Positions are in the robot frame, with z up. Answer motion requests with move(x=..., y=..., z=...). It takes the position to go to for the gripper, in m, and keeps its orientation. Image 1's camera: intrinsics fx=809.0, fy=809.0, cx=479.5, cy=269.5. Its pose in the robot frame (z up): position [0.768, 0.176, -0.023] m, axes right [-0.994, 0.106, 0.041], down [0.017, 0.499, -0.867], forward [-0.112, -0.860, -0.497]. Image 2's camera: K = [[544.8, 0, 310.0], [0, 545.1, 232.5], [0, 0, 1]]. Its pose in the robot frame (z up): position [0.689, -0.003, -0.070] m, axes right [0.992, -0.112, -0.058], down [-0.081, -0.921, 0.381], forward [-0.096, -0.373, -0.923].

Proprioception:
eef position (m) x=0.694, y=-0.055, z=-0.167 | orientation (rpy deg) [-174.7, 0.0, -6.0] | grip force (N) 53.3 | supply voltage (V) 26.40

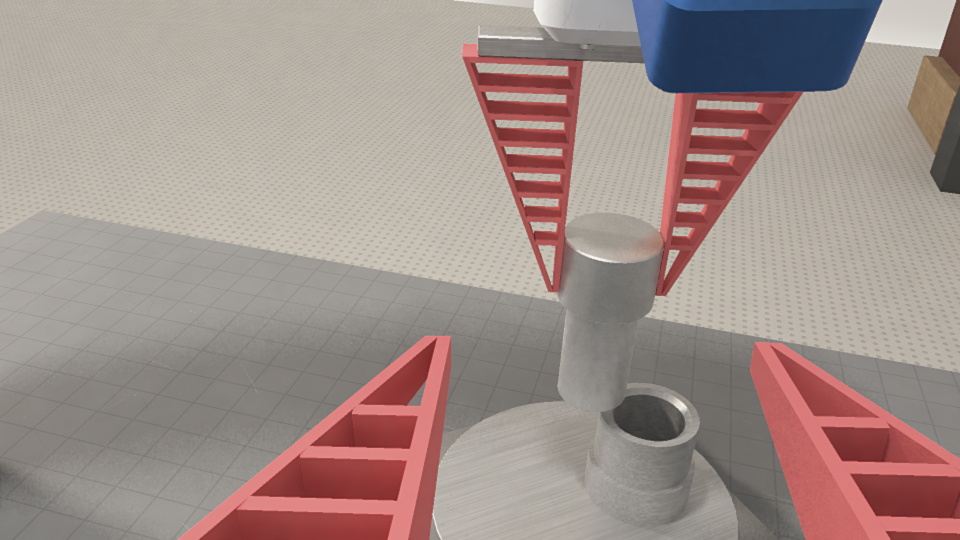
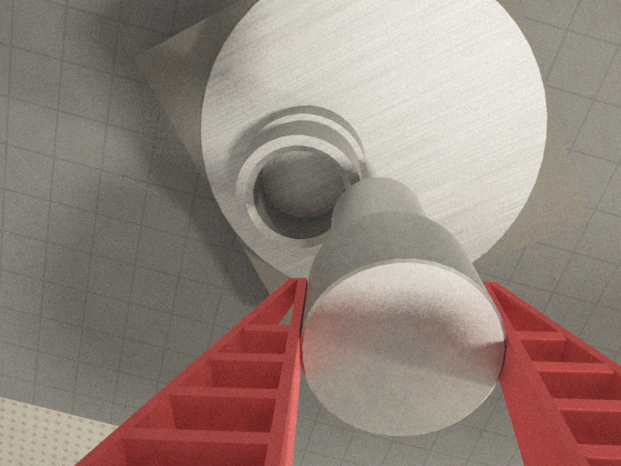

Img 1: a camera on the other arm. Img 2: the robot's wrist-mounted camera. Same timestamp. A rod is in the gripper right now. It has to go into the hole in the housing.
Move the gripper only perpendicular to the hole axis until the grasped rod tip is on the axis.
move(x=0.672, y=-0.049, z=-0.167)
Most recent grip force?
53.3 N
